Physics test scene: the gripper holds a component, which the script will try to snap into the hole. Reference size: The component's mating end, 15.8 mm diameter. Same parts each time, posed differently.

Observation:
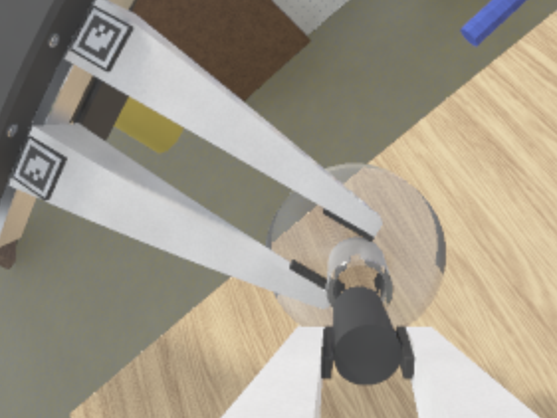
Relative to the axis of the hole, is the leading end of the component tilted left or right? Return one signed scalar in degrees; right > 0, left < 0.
-2
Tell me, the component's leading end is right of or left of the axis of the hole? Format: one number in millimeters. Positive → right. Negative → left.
-1
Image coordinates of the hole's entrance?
(359, 291)

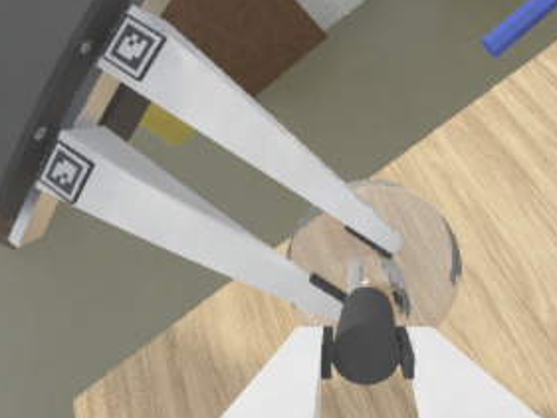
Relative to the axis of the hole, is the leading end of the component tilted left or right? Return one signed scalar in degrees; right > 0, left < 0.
2
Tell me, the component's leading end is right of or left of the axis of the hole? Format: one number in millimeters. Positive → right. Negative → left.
-4
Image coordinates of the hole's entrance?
(378, 309)

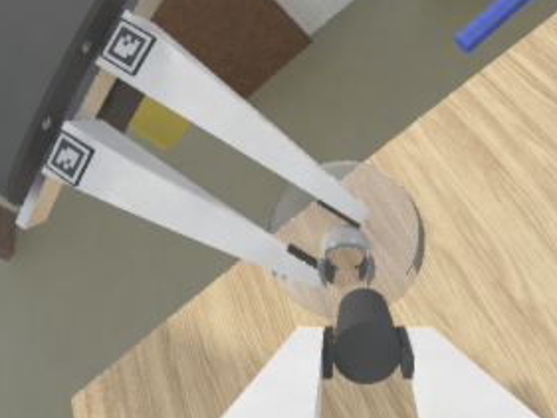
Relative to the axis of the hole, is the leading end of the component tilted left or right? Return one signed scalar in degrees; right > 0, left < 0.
1
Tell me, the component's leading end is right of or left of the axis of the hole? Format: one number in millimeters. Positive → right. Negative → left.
4
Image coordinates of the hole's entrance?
(346, 269)

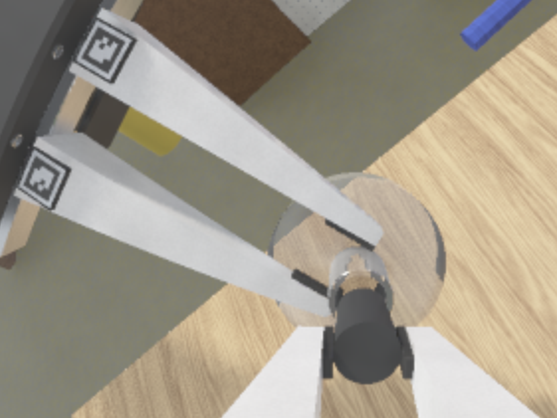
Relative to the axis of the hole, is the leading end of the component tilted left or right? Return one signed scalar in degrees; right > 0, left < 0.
0
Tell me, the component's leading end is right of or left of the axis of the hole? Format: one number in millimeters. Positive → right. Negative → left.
0
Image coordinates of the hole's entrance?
(360, 300)

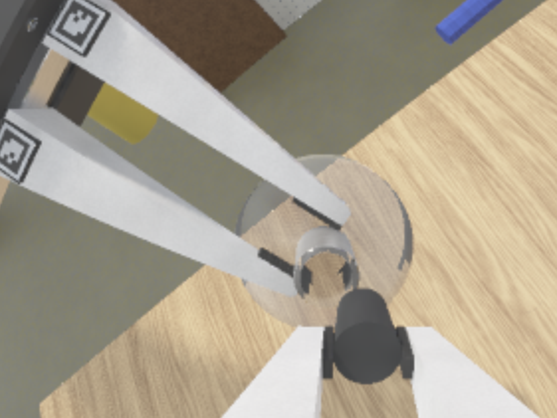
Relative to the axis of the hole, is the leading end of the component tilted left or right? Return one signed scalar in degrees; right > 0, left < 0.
3
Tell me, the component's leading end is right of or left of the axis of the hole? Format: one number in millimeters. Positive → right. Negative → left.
9
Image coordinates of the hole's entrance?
(326, 278)

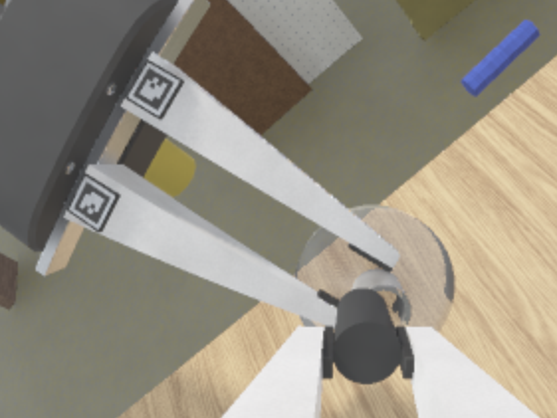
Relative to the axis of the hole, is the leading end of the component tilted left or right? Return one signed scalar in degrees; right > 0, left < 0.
0
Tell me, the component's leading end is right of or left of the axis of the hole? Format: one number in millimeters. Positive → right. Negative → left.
-9
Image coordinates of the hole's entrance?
(382, 313)

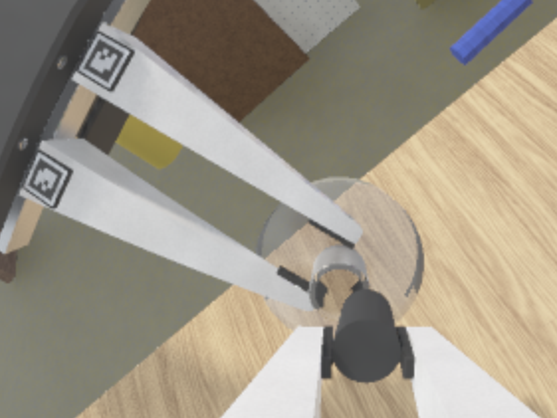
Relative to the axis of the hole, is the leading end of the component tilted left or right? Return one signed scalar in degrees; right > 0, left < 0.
3
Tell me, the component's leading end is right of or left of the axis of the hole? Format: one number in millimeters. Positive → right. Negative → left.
8
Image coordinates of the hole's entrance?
(339, 292)

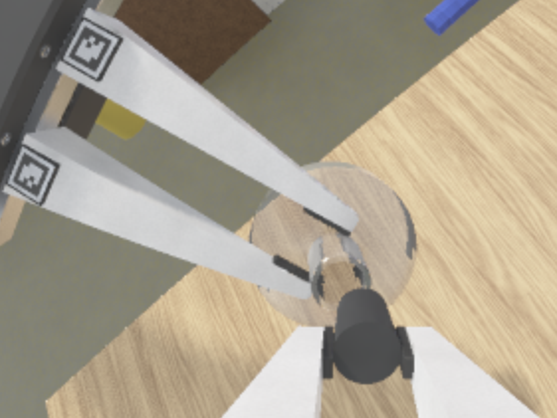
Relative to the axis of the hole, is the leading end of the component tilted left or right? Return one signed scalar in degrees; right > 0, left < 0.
4
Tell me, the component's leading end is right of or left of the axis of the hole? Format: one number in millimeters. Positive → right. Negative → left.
4
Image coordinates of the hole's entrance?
(341, 284)
